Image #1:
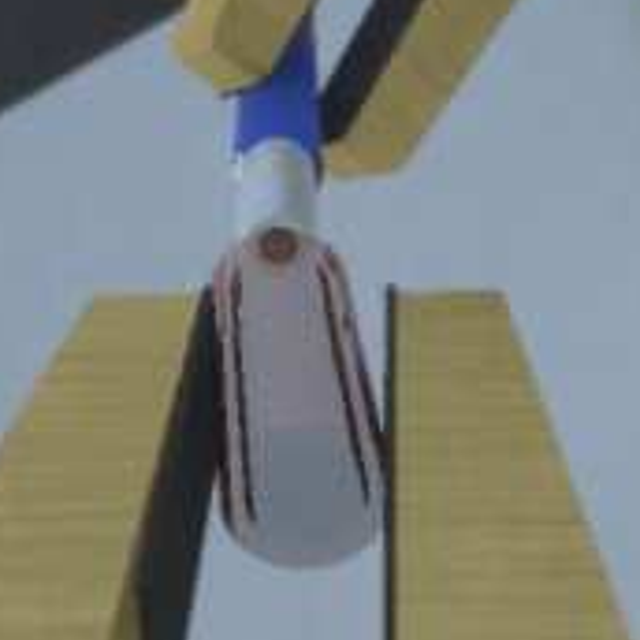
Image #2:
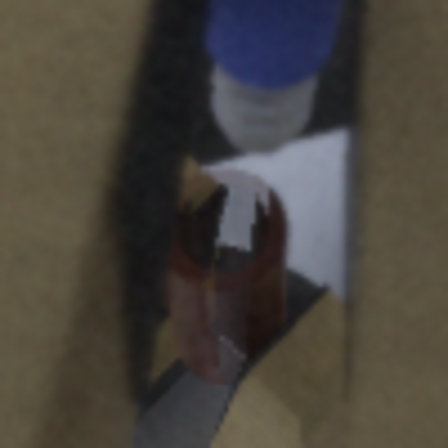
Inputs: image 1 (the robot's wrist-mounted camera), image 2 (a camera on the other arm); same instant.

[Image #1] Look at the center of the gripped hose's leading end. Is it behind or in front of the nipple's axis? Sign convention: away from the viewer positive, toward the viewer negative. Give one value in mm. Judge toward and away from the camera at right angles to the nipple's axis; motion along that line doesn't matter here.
-3.5

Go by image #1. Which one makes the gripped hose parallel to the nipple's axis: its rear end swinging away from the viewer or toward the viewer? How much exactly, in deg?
0°

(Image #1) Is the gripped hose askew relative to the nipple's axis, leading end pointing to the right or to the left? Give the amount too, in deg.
3° left

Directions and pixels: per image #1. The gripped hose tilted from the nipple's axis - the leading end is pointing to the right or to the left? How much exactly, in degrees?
3° left

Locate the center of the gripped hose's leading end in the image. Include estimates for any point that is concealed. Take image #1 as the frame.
(279, 291)

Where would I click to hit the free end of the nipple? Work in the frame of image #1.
(278, 245)

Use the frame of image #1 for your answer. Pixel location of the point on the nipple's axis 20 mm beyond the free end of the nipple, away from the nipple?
(277, 365)

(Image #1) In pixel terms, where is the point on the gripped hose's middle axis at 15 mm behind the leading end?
(293, 394)

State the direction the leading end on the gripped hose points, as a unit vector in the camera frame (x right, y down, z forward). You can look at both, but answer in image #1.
[-0.15, -0.49, 0.86]

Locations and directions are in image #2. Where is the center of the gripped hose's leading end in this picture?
(223, 227)

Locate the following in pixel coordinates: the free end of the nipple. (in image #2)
(260, 119)

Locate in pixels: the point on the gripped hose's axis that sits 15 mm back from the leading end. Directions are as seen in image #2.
(227, 288)

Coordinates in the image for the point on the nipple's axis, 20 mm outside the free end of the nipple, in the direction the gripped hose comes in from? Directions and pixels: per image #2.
(251, 208)

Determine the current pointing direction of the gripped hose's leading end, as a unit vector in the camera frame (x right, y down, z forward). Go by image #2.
[0.06, -0.43, -0.90]

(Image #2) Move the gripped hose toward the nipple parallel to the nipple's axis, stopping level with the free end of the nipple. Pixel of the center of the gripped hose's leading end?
(227, 158)

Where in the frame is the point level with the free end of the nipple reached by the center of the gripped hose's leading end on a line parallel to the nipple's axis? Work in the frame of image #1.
(279, 203)

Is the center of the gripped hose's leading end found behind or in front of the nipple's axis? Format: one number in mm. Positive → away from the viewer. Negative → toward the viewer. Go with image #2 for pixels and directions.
-2.9

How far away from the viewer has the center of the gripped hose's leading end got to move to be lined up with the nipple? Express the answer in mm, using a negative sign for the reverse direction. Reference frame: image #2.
2.9

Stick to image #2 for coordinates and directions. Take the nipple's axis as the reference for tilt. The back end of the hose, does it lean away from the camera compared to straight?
No
